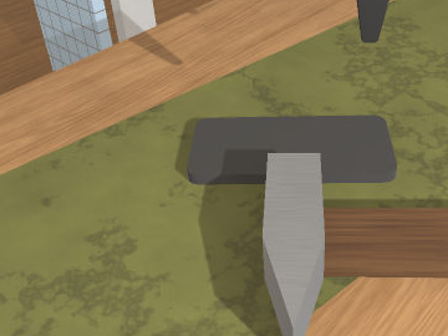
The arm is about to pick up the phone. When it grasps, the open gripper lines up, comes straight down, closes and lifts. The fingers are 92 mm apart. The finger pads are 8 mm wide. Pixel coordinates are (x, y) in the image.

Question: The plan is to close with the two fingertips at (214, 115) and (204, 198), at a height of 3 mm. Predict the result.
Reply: It's held firmly, and lifts cleanly.
